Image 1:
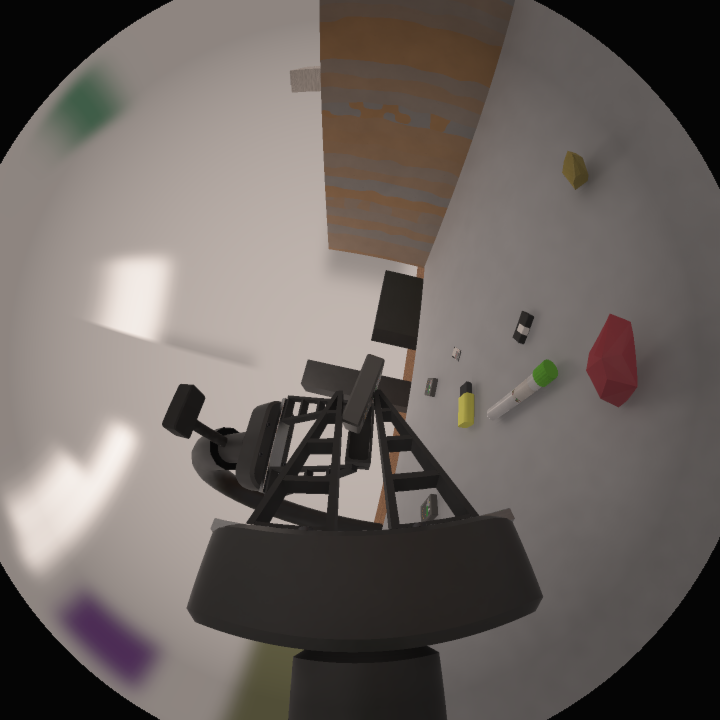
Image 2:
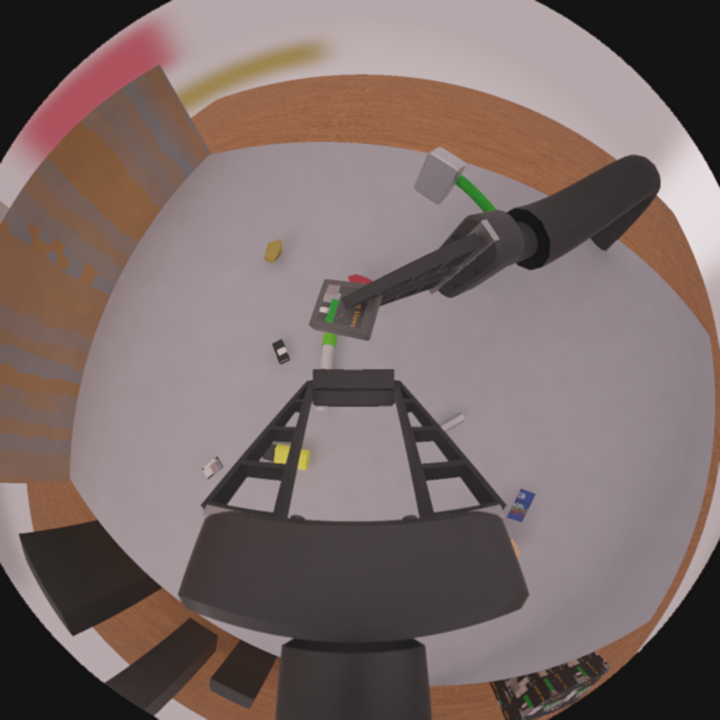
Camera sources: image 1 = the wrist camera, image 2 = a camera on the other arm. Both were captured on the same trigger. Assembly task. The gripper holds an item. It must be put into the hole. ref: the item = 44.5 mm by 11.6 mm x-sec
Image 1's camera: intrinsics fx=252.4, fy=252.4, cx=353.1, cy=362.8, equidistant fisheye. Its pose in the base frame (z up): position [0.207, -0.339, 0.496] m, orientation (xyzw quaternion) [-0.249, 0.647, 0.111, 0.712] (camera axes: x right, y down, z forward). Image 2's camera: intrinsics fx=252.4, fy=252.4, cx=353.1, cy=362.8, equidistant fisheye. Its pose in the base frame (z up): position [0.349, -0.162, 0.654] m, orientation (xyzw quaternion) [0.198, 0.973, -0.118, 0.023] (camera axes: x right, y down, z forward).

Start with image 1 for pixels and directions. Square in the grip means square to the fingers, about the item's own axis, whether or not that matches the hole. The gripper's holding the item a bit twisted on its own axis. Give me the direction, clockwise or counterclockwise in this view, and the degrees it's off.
Clockwise, 23°
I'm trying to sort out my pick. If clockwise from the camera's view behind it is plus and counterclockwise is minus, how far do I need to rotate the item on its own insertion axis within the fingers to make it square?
-23°
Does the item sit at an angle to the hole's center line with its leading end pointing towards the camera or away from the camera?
away
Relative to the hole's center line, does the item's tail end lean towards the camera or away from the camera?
towards
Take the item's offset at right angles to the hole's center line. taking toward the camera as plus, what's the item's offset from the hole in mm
-10.6 mm
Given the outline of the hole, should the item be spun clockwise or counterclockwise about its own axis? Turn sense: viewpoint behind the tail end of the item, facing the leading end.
counterclockwise
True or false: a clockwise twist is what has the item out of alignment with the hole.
True
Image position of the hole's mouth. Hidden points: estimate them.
(360, 430)
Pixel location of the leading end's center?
(363, 403)
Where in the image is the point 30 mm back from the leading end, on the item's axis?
(363, 392)
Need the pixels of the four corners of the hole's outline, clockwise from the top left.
(353, 403), (372, 404), (368, 460), (347, 458)
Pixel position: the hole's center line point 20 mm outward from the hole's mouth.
(362, 420)
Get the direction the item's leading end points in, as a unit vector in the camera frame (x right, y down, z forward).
[0.03, 0.37, 0.93]
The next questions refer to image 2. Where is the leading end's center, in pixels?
(338, 333)
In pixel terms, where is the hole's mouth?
(353, 370)
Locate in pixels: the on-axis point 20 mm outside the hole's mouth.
(353, 342)
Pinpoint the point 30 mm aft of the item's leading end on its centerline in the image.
(350, 294)
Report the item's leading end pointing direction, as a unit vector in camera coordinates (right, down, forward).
[-0.28, 0.95, -0.12]
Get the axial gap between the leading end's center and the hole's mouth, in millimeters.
26.1 mm
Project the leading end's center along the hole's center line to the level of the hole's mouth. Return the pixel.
(337, 370)
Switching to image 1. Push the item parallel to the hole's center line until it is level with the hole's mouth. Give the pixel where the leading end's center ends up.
(361, 418)
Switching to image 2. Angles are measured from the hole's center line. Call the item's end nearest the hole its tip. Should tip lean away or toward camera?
toward
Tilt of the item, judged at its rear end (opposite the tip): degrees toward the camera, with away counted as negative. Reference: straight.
2°
